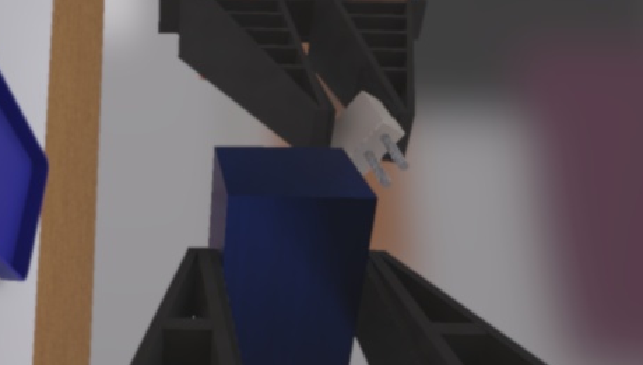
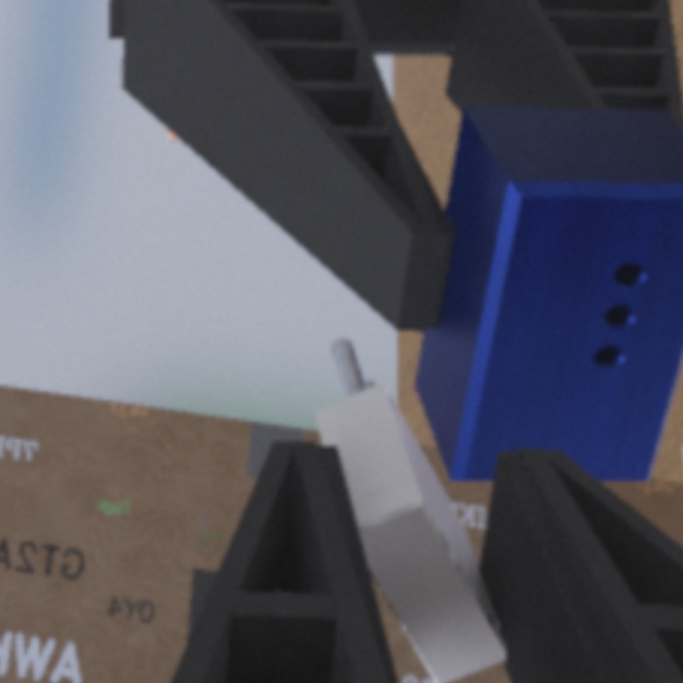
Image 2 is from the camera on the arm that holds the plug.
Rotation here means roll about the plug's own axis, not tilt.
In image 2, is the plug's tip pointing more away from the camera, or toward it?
away
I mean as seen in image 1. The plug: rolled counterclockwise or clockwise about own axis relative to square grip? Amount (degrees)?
31.0 deg clockwise
